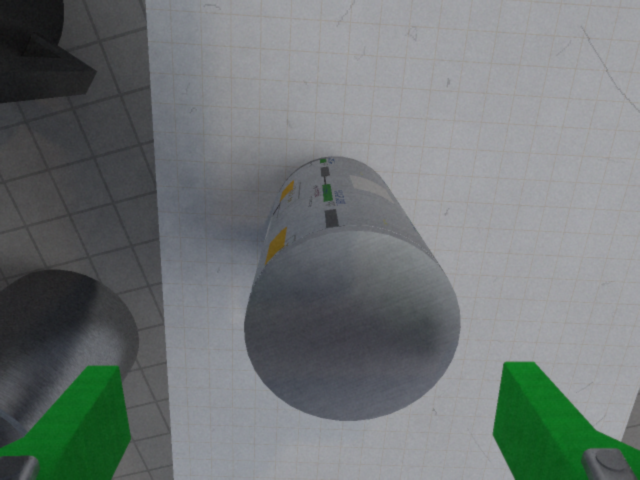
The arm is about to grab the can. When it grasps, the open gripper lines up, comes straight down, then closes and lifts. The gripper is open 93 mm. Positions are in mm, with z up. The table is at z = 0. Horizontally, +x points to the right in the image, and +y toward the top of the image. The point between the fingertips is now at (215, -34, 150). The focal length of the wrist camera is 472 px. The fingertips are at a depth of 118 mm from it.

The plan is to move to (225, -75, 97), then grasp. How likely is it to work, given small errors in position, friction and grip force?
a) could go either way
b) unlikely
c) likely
b

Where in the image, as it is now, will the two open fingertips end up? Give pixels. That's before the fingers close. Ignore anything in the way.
(219, 399) and (459, 396)

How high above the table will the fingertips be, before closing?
97 mm

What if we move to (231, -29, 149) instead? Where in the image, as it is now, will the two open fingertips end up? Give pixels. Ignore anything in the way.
(188, 385) and (561, 381)

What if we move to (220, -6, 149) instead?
(132, 300) and (533, 297)
